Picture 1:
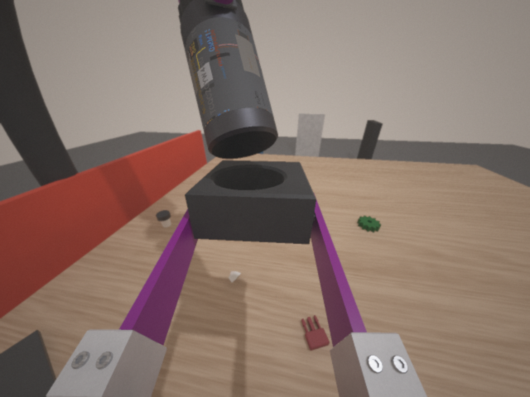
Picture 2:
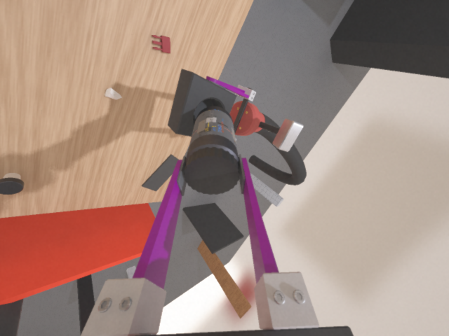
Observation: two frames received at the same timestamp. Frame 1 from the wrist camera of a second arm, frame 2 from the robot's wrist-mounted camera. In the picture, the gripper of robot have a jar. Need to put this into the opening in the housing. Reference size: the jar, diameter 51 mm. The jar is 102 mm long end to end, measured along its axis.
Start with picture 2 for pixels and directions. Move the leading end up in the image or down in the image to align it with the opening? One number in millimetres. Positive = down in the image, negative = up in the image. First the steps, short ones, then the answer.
Leading end at [214, 124], opening at [210, 118]
Gap along the axis ≈ 19.7 mm
Pushed straight in, it lands at [207, 119]
Its miss has a component of 2.9 px down in the image
Scale that way ≈ 0.7 px/mm
Offset = 2.9 / 0.7 = 4.1 mm
So: -4.1
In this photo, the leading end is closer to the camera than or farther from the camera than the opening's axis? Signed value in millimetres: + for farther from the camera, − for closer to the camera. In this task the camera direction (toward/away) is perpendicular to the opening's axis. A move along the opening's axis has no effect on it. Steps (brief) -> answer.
Picture 2: leading end at [214, 124], opening at [210, 118]
Picture 1: leading end at [244, 147], opening at [249, 175]
Let g be the gap along the axis, d the offset away from picture 2's camera, and s the offset downward in picture 2
s ≈ 4.1 mm
In picture 2 it looks 9.0 mm out along the axis: 0.59 g + 0.81 d - 0.01 s = 9.0
In picture 1 it looks 20.0 mm out along the axis: 0.95 g - 0.3 d + 0.12 s = 20.0
Solving: g = 19.6 mm, d = -3.1 mm
So: -3.1
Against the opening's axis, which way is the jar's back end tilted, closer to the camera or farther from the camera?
Closer
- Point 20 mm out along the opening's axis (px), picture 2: [217, 122]
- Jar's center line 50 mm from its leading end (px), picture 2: [213, 144]
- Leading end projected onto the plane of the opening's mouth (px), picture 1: [245, 173]
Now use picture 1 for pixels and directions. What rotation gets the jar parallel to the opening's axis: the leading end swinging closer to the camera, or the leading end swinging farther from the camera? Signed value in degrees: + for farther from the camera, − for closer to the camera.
+31
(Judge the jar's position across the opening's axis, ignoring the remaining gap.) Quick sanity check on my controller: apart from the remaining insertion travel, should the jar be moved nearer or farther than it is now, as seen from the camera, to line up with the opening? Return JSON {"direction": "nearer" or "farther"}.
{"direction": "nearer"}
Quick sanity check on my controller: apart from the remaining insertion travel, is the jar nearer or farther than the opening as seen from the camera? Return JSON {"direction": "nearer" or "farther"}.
{"direction": "farther"}
